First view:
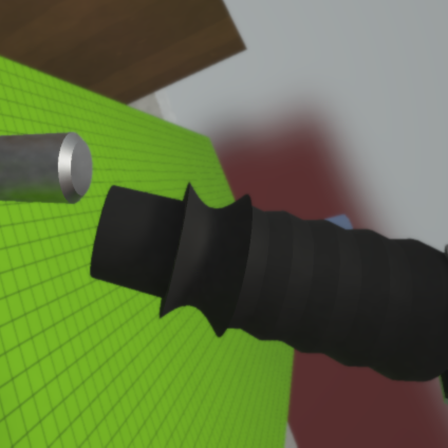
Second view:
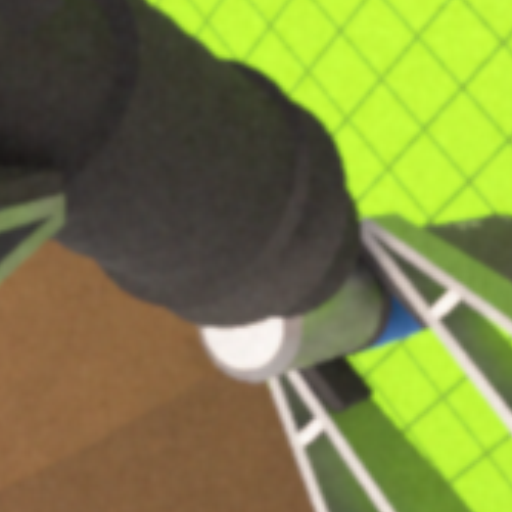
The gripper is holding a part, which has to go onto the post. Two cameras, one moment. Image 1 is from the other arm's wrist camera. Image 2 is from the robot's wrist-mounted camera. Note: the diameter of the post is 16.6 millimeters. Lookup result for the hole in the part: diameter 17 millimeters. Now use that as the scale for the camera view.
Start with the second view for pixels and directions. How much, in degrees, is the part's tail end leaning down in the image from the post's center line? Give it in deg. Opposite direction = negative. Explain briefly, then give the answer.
Leading end at (286, 237)
50 mm back along its center line: (94, 117)
If it were straight, that would be at (73, 268)
The difference has a component of 143.3 px up in the image
At about 9.69 px/mm, that's 143.3 / 9.69 = 14.8 mm
Its tail end leans asin(14.8 / 50) = 17° that way, so its leading end points down in the image
Answer: -17
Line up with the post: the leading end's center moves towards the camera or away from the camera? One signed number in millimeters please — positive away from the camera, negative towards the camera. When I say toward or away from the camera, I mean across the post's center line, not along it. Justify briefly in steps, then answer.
The second view: leading end at (286, 237), post at (241, 322)
The first view: leading end at (101, 230), post at (82, 167)
Let g be the gap along the axis, d the offset away from the second view's camera, and s the offset downward in the second view
s ≈ -9.9 mm
In the second view it looks -8.6 mm out along the axis: 0.48 g + 0.88 d + 0.05 s = -8.6
In the first view it looks 4.5 mm out along the axis: 0.92 g + 0.19 d - 0.35 s = 4.5
Solving: g = 3.4 mm, d = -11.1 mm
Answer: +11.1
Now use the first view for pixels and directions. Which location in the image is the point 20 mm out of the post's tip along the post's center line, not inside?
(171, 167)
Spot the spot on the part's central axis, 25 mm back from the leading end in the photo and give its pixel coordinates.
(216, 260)
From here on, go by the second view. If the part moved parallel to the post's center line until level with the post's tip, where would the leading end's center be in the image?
(296, 235)
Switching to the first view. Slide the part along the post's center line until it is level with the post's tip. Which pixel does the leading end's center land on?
(88, 229)
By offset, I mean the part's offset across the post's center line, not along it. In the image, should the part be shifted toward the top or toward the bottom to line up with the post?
Toward the top
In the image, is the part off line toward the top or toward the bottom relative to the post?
Toward the bottom
